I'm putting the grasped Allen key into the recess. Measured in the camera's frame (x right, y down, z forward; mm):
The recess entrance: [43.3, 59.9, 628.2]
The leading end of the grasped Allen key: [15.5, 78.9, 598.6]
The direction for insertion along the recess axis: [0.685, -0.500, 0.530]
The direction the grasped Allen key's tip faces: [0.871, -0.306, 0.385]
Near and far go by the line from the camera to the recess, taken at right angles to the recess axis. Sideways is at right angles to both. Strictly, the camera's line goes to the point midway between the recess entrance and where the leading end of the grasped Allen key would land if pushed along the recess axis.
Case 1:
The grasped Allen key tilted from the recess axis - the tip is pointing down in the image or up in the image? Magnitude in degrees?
16° down
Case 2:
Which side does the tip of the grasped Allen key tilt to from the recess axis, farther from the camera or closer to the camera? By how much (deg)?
6° closer
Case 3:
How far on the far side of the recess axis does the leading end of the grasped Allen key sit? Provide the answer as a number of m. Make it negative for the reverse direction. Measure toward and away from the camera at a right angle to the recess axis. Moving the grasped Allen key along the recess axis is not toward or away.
-0.007
